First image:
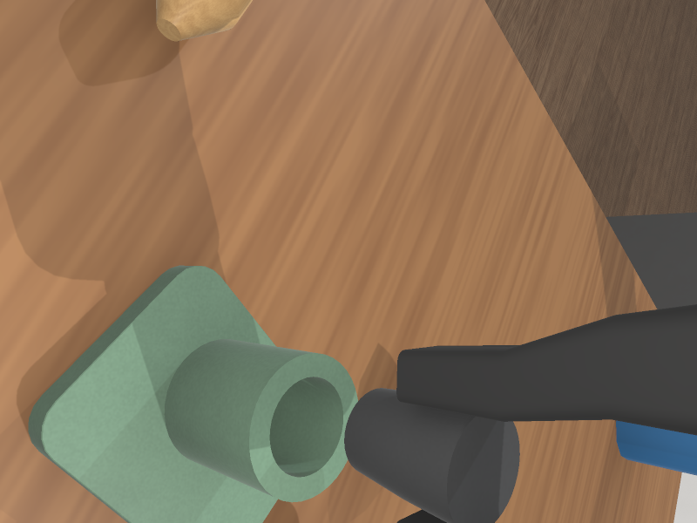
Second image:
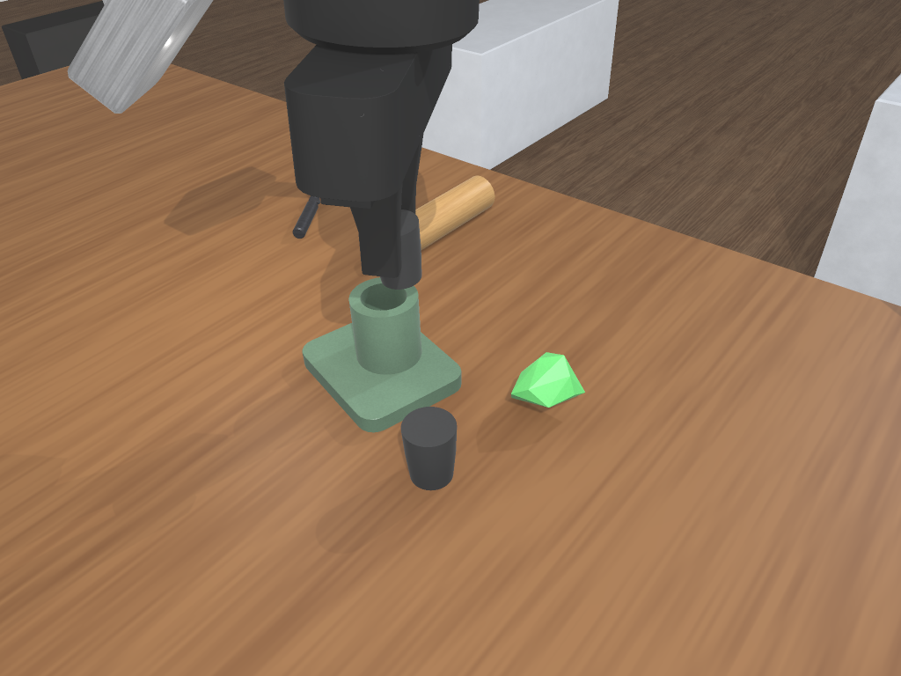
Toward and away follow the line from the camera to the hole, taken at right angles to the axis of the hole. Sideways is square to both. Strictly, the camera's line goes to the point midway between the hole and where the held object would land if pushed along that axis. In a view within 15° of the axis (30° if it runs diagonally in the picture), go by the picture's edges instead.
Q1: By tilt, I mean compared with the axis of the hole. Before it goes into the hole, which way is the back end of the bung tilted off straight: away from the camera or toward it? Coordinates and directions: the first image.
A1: The back end is tilted 2.4° toward the camera.

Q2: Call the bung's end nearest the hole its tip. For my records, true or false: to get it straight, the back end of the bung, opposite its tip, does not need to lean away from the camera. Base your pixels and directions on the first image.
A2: False

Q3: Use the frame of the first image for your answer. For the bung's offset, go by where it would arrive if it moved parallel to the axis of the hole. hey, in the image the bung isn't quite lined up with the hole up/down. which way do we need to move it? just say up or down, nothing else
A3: down

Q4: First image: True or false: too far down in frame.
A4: False

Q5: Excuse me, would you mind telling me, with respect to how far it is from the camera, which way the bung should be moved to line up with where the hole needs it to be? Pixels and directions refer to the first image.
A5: Nearer the camera

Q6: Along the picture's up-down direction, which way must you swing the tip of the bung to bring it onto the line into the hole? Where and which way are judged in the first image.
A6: Downward

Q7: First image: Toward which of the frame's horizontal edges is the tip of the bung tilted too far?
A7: Toward the top edge

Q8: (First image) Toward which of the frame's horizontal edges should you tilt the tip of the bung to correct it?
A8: Toward the bottom edge
